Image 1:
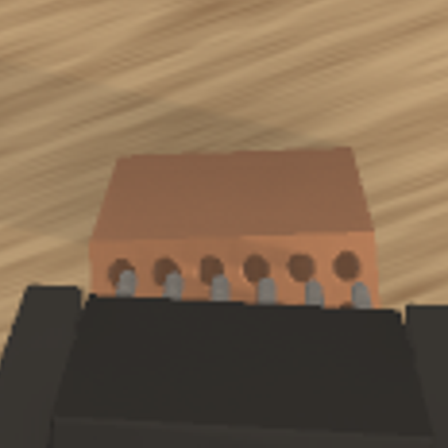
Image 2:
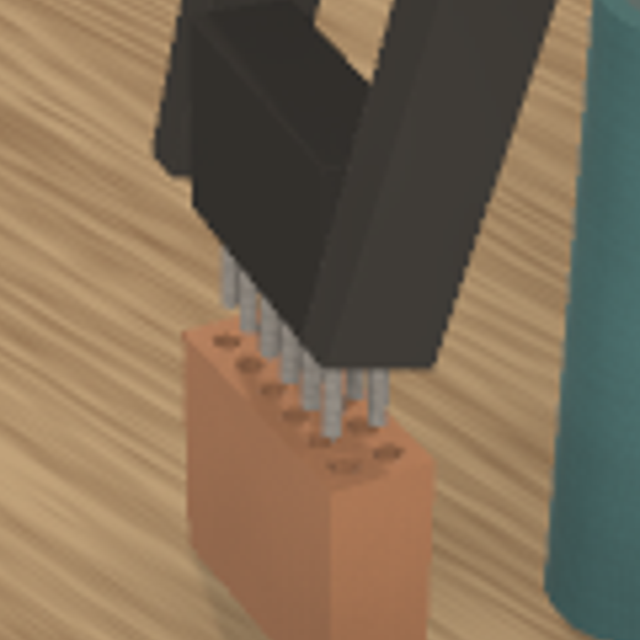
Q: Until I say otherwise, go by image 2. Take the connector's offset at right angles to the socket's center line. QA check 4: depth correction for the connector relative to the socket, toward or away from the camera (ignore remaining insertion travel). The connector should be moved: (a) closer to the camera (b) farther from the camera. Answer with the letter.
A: a
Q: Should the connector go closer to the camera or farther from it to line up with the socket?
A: Closer
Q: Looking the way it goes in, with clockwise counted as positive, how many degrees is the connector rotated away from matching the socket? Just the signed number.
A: +4
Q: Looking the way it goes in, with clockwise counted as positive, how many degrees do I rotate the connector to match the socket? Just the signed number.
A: -4
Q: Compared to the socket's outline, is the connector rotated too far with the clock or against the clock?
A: with
